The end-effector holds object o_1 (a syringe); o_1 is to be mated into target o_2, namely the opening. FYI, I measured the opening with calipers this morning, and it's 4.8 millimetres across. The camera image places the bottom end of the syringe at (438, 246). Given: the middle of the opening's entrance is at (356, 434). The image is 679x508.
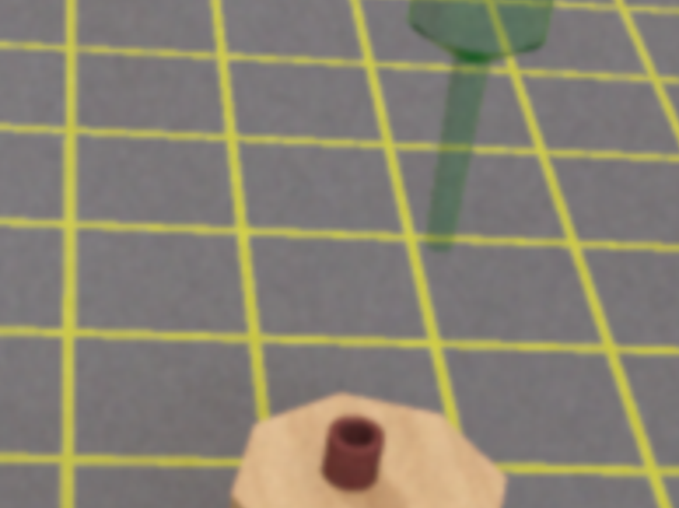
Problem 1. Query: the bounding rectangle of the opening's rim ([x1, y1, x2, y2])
[337, 421, 375, 447]

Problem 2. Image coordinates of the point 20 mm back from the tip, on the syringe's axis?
(468, 73)

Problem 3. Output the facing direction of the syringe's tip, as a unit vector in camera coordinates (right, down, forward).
[-0.12, 0.84, 0.53]

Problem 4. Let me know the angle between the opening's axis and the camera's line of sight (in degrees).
49 degrees

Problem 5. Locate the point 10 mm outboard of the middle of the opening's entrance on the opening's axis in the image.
(367, 372)

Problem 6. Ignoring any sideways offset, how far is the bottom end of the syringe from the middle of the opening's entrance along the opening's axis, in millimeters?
29.7 mm

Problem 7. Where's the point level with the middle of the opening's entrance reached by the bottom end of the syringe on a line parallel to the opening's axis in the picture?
(398, 442)

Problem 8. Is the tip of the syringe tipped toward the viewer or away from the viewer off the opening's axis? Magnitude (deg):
Toward, 11 degrees

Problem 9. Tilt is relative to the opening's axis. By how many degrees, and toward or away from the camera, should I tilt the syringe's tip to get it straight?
11 degrees, away from the camera.

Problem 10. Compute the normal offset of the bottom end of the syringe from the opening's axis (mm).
5.4 mm
